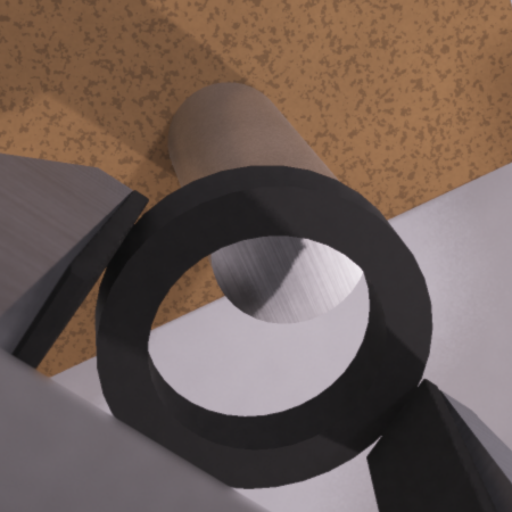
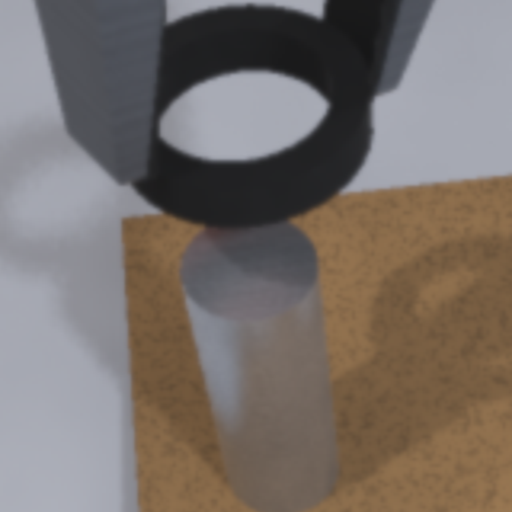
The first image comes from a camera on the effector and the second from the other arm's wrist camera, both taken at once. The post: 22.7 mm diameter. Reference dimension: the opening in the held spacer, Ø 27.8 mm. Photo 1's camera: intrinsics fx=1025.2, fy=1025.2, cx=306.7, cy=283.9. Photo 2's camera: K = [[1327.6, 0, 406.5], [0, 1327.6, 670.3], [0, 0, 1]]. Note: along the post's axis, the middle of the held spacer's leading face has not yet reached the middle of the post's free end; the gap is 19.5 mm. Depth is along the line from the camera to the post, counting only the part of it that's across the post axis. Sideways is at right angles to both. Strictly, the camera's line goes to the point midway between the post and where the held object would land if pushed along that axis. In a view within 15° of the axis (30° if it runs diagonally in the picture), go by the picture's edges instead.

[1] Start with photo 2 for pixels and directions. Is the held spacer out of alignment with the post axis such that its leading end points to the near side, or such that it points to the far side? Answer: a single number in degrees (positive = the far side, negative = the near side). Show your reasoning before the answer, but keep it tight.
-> Leading end at [245, 134]
10 mm back along its center line: [236, 79]
If it were straight, that would be at [237, 80]
The difference has a component of 1.5 px to the far side
At about 4.9 px/mm, that's 1.5 / 4.9 = 0.3 mm
Its rear end leans asin(0.3 / 10) = 2° that way, so its leading end points to the near side
=> -2
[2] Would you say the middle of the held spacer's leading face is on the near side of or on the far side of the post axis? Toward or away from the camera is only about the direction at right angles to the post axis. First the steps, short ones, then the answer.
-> Photo 2: leading end at [245, 134], post at [249, 266]
Photo 1: leading end at [258, 318], post at [291, 250]
Let g be the gap along the axis, d the offset away from photo 2's camera, and s the offset to the right in photo 2
s ≈ 2.7 mm
In photo 2 it looks 19.0 mm out along the axis: 0.68 g + 0.74 d - 0.01 s = 19.0
In photo 1 it looks -7.6 mm across the axis (right is positive): -1.0 d + 0.08 s = -7.6
Solving: g = 19.5 mm, d = 7.8 mm
=> far side
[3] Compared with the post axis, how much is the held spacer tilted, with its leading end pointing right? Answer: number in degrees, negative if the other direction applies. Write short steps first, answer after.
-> Leading end at [245, 134]
10 mm back along its center line: [236, 79]
If it were straight, that would be at [237, 80]
The difference has a component of 1.5 px left
At about 6.88 px/mm, that's 1.5 / 6.88 = 0.2 mm
Its rear end leans asin(0.2 / 10) = 1° that way, so its leading end points right
=> 1
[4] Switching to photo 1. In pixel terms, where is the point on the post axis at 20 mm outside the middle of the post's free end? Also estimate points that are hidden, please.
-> [325, 308]
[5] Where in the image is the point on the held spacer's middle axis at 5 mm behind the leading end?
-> [265, 337]
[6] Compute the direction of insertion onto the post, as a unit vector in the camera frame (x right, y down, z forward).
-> [-0.22, -0.39, 0.90]
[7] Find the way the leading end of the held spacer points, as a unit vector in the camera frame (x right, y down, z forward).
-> [-0.21, -0.42, 0.89]
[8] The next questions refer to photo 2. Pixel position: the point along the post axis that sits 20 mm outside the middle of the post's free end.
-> [233, 172]
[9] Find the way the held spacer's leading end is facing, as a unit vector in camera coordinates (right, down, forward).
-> [0.03, 0.45, 0.89]
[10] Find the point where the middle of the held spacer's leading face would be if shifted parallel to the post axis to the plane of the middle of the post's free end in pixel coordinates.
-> [259, 228]
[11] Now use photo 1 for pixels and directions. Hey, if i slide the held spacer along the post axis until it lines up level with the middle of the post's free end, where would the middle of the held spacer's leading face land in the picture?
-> [233, 259]
